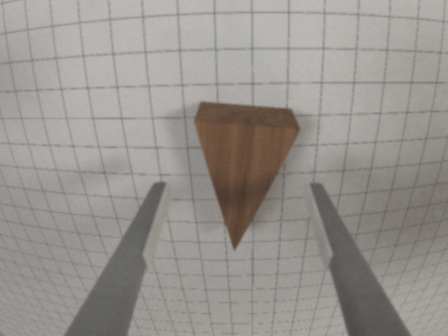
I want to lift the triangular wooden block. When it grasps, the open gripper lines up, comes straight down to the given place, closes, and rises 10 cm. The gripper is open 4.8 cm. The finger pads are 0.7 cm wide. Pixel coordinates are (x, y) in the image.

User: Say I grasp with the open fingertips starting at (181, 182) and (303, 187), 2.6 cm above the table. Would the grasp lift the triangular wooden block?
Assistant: No.
